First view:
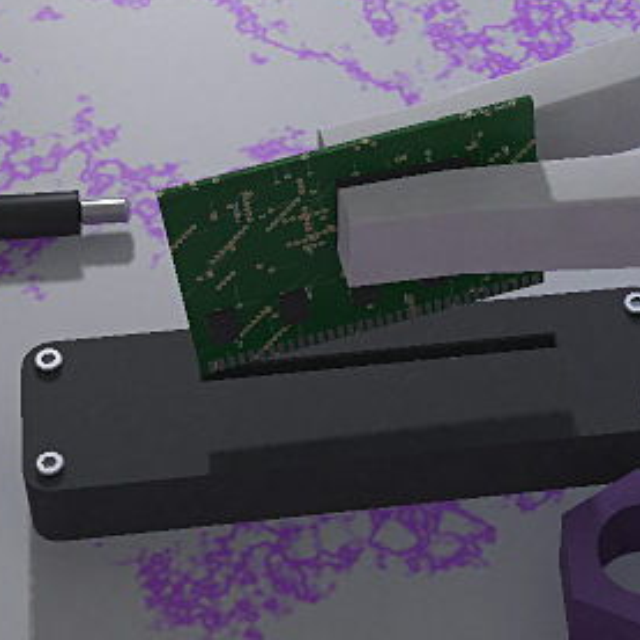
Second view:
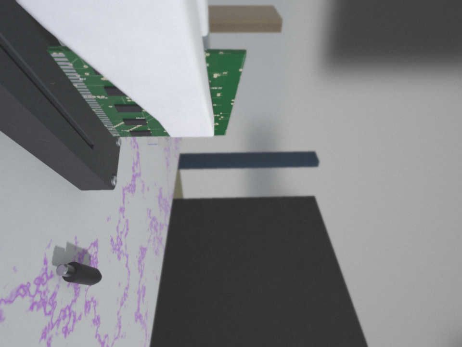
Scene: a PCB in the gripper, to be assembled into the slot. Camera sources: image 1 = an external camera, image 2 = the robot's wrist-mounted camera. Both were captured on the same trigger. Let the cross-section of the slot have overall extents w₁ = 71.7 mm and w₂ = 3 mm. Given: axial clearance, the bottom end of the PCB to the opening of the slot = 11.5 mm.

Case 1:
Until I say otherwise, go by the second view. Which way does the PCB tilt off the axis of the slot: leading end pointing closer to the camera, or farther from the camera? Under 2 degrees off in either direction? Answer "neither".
closer
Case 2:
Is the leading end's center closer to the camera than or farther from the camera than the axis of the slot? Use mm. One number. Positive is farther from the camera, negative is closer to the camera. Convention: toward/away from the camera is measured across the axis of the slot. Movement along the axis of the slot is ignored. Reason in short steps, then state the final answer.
The second view: leading end at (89, 104), slot at (57, 105)
The first view: leading end at (374, 326), slot at (379, 357)
Let g be the gap along the axis, d the offset away from the second view's camera, and s the offset downward in the second view
s ≈ -0.3 mm
In the second view it looks 10.9 mm out along the axis: 0.89 g + 0.45 d = 10.9
In the first view it looks 6.1 mm out along the axis: 0.61 g - 0.5 d + 0.61 s = 6.1
Solving: g = 11.5 mm, d = 1.5 mm
Answer: 1.5
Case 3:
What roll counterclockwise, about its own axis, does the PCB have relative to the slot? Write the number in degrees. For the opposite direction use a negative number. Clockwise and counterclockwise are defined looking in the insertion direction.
9
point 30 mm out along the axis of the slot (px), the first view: (377, 261)
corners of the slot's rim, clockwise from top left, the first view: (201, 368), (552, 334), (555, 345), (202, 380)
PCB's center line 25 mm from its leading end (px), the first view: (362, 250)
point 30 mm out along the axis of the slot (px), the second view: (136, 104)
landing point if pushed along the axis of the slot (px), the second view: (59, 104)
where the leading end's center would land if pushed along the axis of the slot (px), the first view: (375, 361)
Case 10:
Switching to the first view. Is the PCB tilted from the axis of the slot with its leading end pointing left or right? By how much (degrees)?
4 degrees right
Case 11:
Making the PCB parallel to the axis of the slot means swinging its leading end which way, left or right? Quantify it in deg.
4 degrees left
